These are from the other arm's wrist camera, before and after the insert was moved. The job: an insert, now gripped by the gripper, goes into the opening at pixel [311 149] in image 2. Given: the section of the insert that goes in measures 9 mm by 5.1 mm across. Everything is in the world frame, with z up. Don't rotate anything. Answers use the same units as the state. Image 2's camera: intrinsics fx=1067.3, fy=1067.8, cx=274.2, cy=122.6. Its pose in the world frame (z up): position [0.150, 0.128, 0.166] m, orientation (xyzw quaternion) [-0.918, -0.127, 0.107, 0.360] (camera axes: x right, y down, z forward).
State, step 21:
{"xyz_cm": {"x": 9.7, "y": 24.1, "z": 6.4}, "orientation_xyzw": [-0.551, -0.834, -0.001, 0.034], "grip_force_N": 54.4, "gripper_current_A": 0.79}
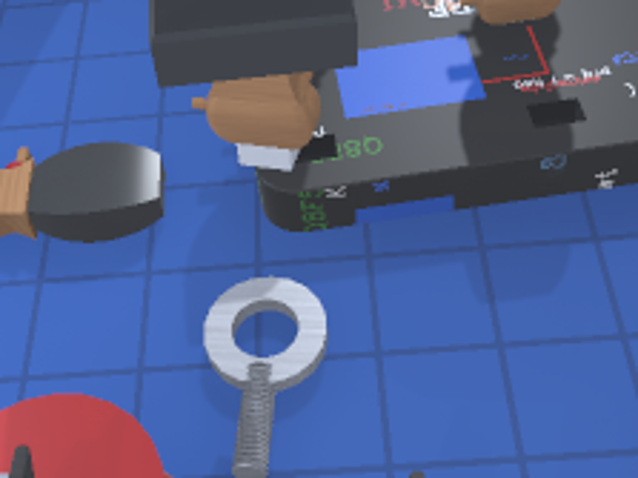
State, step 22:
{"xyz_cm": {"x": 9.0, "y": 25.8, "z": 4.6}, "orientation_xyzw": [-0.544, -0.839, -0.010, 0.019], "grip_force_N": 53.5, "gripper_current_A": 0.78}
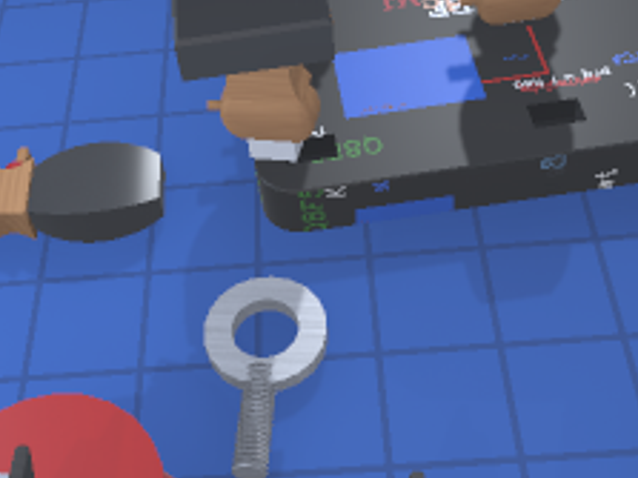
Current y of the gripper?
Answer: 25.8 cm
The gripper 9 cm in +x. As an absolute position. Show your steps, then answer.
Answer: Now at {"x": 9.0, "y": 25.8, "z": 4.6}
Move by {"x": 9.0, "y": 0.0, "z": 0.0}
x: 9.0 + 9.0 = 18.0
y: 25.8 + 0.0 = 25.8
z: 4.6 + 0.0 = 4.6
Answer: {"x": 18.0, "y": 25.8, "z": 4.6}
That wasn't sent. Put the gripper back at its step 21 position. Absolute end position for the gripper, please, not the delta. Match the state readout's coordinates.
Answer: {"x": 9.7, "y": 24.1, "z": 6.4}
